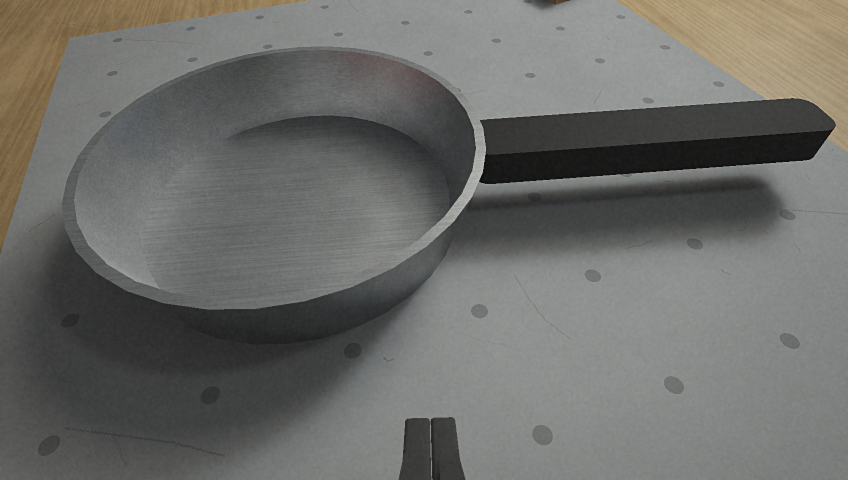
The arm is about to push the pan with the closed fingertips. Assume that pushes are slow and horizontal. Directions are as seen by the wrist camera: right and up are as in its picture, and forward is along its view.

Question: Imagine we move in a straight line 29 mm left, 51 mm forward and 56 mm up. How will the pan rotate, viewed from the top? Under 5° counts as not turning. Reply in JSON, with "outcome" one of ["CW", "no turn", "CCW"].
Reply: {"outcome": "no turn"}

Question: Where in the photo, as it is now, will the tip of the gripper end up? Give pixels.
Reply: (340, 208)
